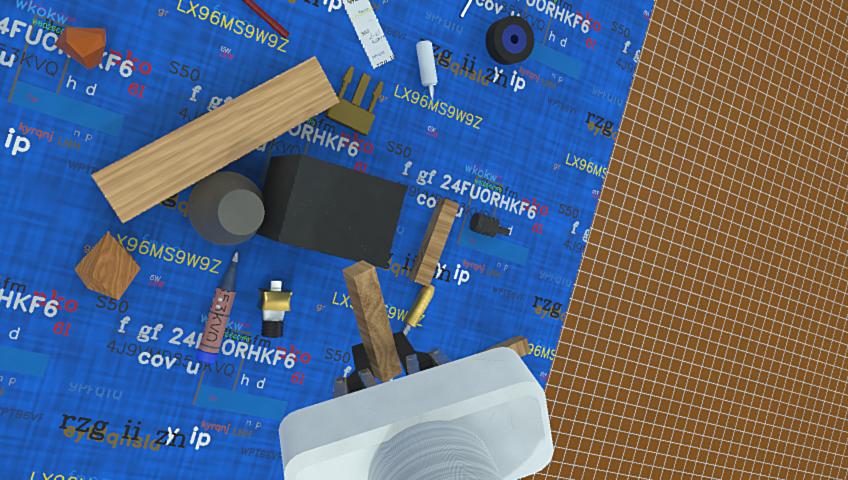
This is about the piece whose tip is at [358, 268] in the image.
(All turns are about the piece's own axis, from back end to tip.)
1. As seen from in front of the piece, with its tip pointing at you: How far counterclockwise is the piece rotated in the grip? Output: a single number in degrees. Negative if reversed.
20

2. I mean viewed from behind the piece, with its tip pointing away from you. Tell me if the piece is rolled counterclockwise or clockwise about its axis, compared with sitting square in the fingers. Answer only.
Clockwise
